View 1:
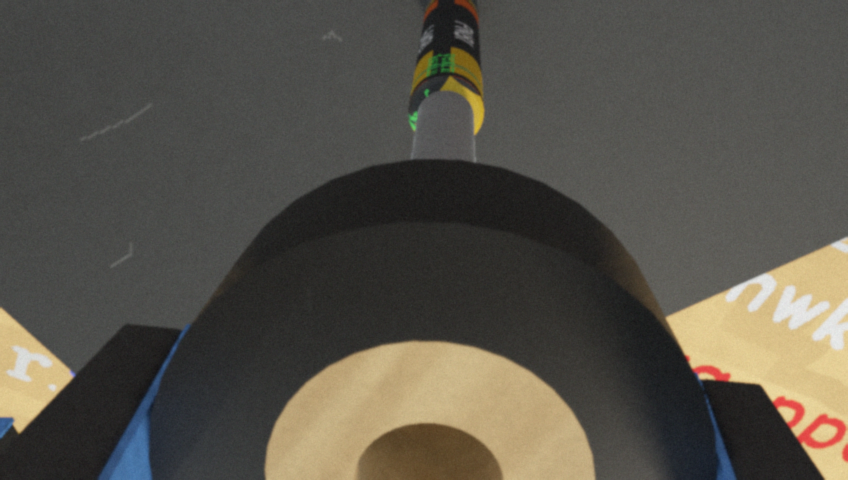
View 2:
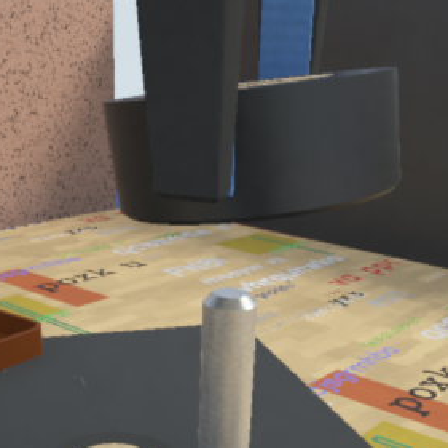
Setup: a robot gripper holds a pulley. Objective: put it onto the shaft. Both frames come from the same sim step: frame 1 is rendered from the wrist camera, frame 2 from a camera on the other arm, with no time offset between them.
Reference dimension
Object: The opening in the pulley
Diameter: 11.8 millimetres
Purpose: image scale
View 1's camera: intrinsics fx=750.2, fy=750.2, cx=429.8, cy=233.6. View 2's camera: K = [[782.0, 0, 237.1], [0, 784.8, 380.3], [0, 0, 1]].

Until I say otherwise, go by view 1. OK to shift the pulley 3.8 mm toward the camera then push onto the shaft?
Not yet. Swing the pulley's rear end 9.2 degrees away from the camera, pivoting on its leading end. Then make that move, and slide it straight on.
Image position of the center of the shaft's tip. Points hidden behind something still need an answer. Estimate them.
(437, 252)
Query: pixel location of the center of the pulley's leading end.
(436, 372)
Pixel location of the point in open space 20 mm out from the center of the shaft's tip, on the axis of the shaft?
(431, 367)
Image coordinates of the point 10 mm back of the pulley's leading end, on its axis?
(432, 434)
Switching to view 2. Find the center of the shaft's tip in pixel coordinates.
(230, 292)
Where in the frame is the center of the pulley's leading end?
(259, 196)
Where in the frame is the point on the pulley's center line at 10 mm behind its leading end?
(252, 130)
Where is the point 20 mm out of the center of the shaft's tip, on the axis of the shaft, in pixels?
(236, 170)
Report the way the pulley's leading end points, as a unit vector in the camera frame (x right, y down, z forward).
[0.11, 0.92, 0.37]
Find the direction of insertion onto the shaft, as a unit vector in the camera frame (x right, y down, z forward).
[-0.05, 0.92, 0.40]
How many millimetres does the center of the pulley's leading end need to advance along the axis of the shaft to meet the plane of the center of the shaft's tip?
16.2 mm
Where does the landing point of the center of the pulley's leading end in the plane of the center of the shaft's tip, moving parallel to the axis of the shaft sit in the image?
(253, 294)
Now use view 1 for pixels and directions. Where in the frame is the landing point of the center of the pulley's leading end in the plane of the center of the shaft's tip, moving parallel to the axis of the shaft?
(440, 280)
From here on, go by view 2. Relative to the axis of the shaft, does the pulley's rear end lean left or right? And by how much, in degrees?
9.1 degrees left
